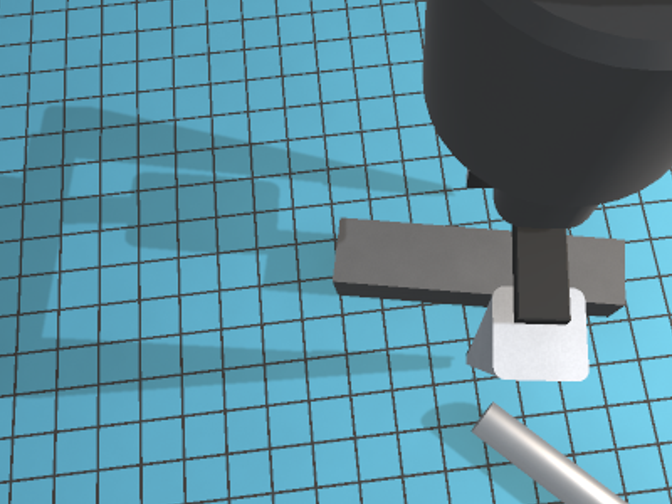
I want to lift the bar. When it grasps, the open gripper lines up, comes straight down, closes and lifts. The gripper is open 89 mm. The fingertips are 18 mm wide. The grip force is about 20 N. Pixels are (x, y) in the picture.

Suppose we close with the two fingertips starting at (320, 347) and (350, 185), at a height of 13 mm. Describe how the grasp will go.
It's held firmly, and lifts cleanly.
